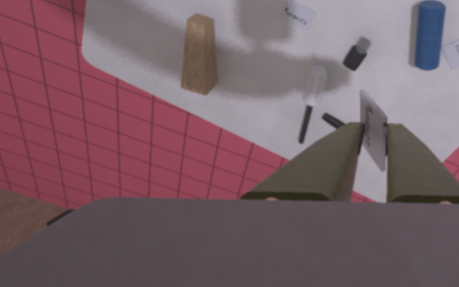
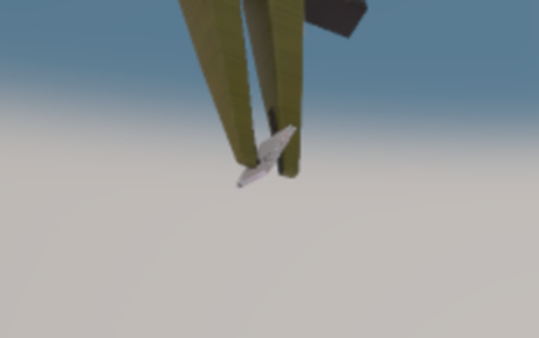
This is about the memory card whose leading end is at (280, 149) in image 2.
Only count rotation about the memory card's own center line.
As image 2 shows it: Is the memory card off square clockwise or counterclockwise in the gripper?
Clockwise
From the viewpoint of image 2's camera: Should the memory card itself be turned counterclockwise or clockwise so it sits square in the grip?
Counterclockwise
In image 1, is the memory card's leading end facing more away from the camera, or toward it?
Away
